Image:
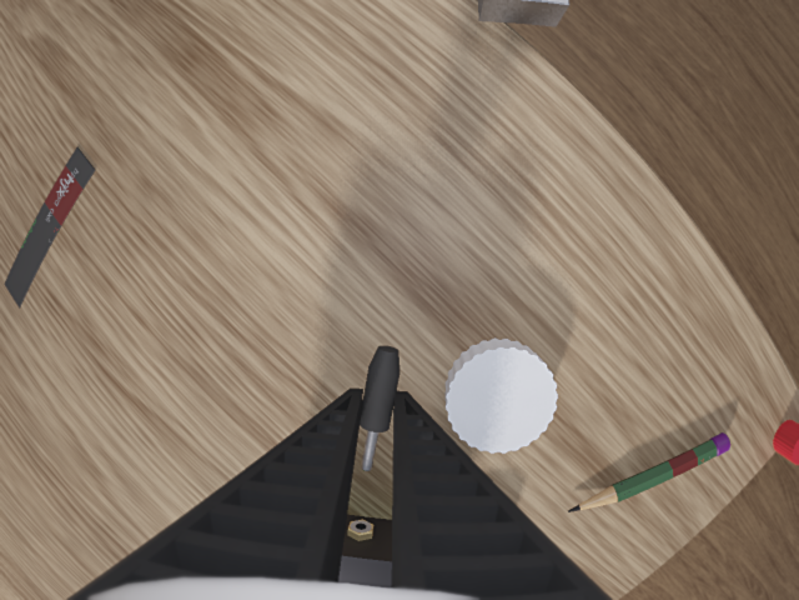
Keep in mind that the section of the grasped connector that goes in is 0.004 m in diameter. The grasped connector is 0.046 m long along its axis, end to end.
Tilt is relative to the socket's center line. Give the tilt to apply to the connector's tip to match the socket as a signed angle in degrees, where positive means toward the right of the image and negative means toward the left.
+6°
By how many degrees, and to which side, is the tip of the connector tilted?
6° to the left
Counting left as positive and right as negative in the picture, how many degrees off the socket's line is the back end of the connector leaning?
-6°
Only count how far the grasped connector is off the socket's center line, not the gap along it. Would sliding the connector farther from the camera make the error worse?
Yes
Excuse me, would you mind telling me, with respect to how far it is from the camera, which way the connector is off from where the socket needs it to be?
Too far from the camera
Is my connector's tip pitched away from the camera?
Yes.
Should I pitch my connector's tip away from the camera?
No.
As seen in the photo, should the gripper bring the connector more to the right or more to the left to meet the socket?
It should bring it more to the left.
